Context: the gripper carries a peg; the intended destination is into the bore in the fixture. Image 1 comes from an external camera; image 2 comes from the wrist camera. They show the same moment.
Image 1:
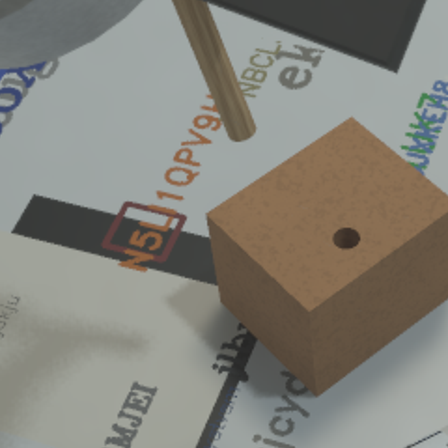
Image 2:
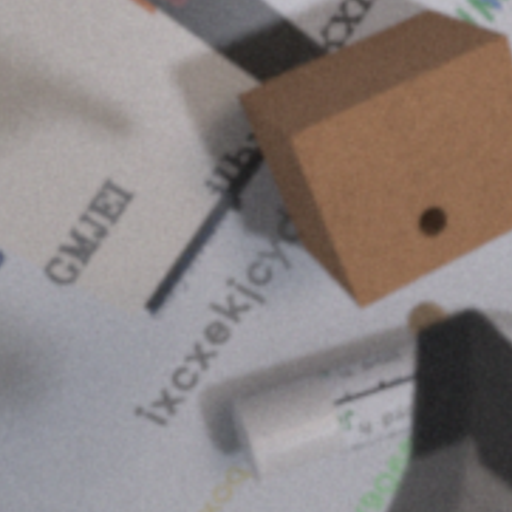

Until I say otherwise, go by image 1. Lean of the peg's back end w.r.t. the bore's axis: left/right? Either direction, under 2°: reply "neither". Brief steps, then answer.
Leading end at [242, 131]
30 mm back along its center line: [192, 8]
If it were straight, that would be at [227, 16]
The difference has a component of 35.0 px left
At about 5.68 px/mm, that's 35.0 / 5.68 = 6.2 mm
Its back end leans asin(6.2 / 30) = 12° that way, so its leading end points right
=> left

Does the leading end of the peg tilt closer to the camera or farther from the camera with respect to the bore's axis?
closer

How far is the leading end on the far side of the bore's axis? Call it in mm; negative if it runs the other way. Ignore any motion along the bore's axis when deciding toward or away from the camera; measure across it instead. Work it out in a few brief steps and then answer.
Image 1: leading end at [242, 131], bore at [346, 238]
Image 2: leading end at [426, 320], bore at [432, 221]
Let g be the gap along the axis, d the offset away from image 1's camera, and s the offset to the right in image 1
s ≈ -19.0 mm
In image 1 it looks 21.3 mm out along the axis: 0.61 g + 0.79 d + 0.04 s = 21.3
In image 2 it looks 7.6 mm out along the axis: 0.51 g - 0.35 d + 0.79 s = 7.6
Solving: g = 41.5 mm, d = -4.1 mm
=> -4.1
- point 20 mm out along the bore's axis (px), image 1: [343, 178]
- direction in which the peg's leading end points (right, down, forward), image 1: [0.28, 0.70, 0.66]
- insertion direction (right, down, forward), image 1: [0.07, 0.64, 0.76]
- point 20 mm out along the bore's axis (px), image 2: [481, 258]
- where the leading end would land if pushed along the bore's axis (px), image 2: [330, 229]
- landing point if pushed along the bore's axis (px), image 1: [259, 262]
